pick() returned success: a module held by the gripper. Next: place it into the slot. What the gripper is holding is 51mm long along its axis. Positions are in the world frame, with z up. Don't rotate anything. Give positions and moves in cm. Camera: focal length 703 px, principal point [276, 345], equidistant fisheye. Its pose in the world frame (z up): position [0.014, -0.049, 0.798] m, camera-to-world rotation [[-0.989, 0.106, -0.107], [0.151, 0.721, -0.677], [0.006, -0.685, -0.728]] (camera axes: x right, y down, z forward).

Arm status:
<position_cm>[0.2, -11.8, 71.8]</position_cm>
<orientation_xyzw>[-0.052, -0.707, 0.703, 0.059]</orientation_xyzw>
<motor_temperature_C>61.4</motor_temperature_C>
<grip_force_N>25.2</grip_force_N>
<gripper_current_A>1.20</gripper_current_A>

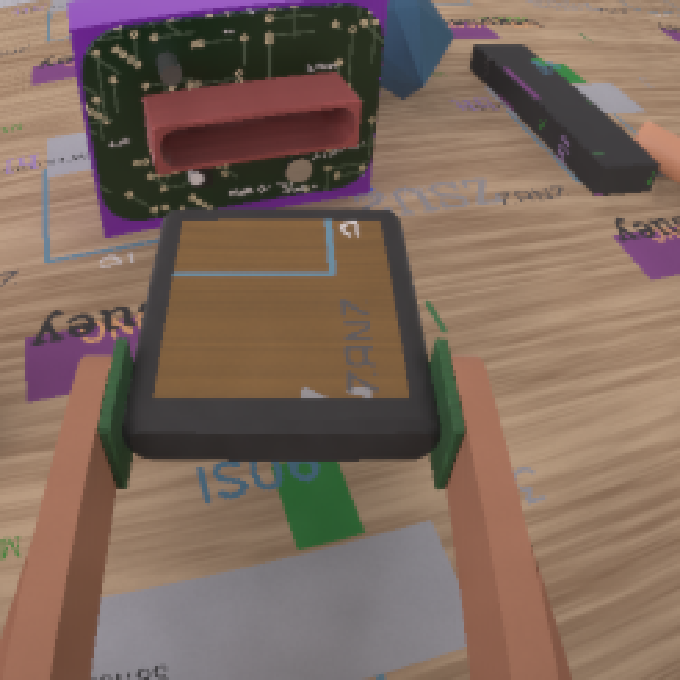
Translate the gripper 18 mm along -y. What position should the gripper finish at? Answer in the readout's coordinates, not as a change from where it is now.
[0.2, -13.6, 71.8]
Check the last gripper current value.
1.20 A
